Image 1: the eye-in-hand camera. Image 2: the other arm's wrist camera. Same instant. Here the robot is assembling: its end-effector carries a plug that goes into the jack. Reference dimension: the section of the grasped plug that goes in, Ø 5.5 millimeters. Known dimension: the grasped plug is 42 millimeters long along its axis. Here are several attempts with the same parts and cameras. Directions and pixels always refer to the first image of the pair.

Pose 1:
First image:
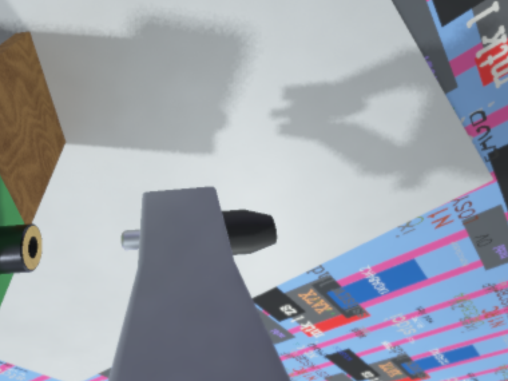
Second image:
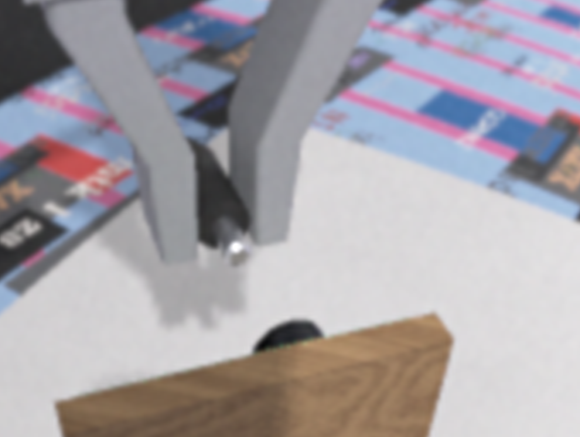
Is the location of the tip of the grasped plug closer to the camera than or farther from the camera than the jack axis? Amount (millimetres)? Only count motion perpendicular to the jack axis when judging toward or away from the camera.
0 mm

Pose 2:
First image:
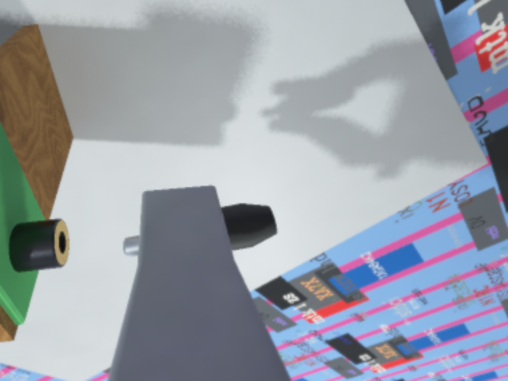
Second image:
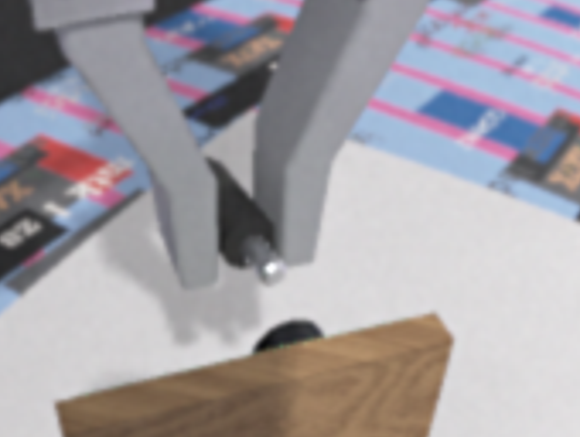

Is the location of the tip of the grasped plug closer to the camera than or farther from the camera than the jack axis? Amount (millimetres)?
Farther, 3 mm

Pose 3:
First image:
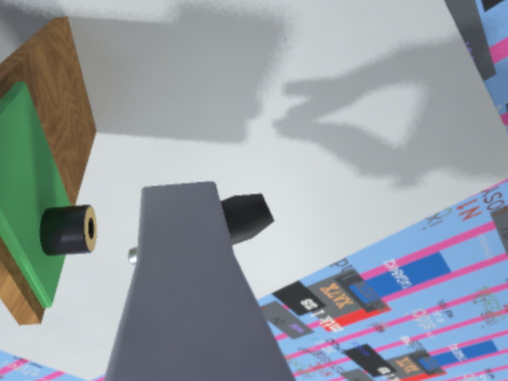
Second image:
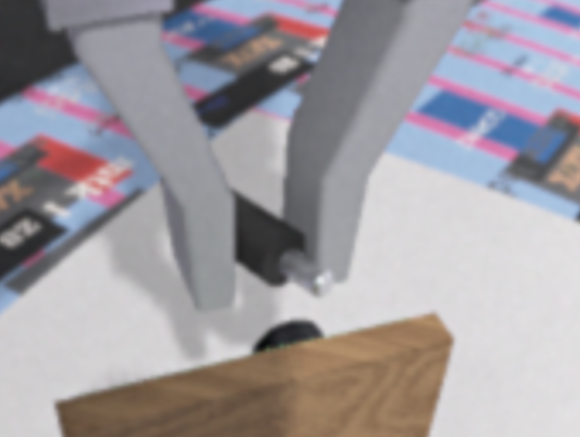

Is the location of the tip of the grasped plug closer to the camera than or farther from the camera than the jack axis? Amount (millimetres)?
Farther, 7 mm

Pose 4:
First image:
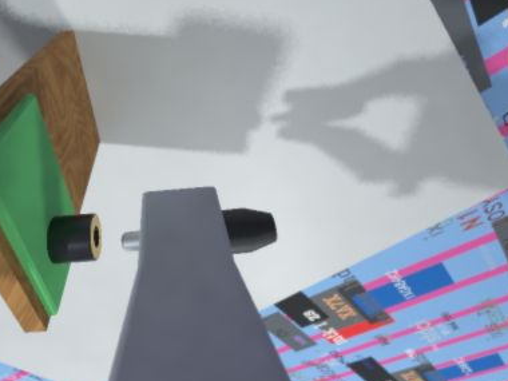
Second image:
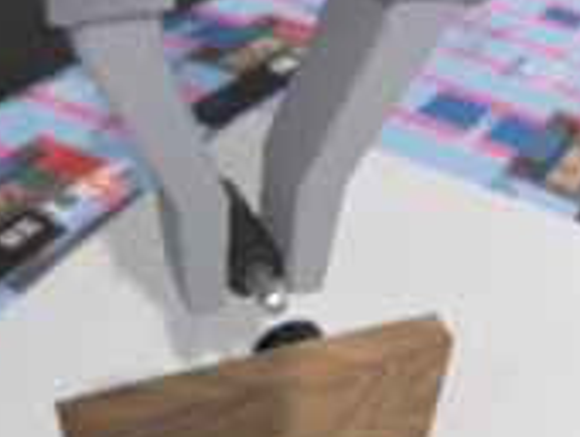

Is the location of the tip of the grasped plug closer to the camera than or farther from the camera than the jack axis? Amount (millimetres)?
0 mm

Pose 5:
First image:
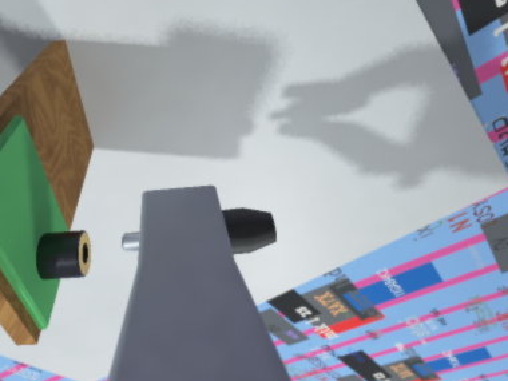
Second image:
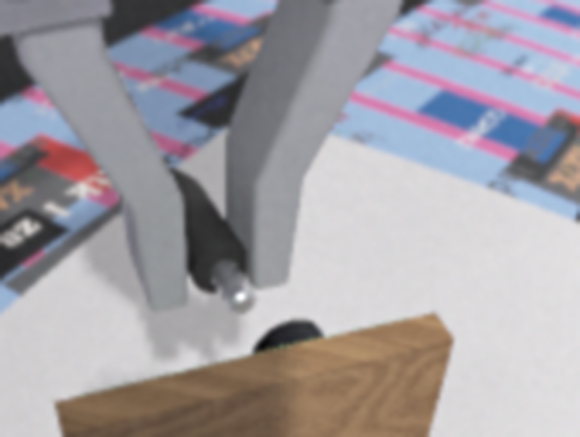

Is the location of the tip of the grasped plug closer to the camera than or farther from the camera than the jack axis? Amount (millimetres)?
Closer, 3 mm

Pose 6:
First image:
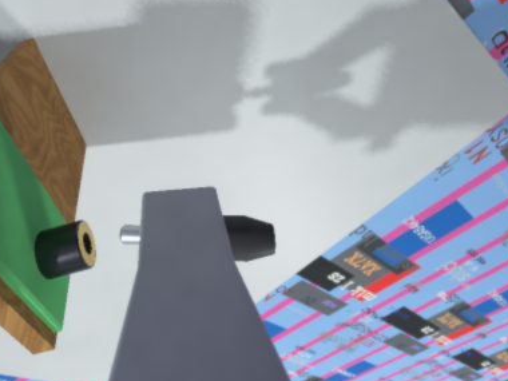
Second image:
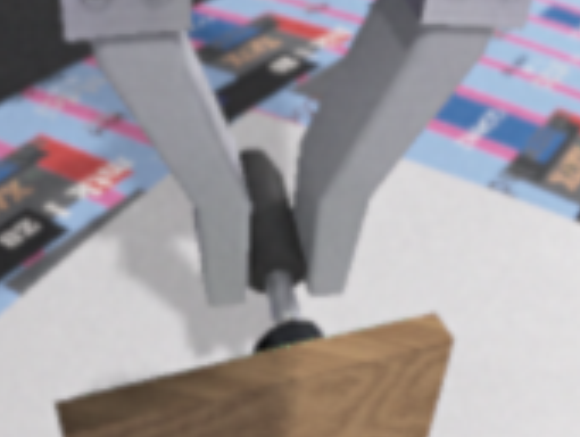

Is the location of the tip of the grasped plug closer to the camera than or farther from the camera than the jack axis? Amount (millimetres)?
Farther, 5 mm
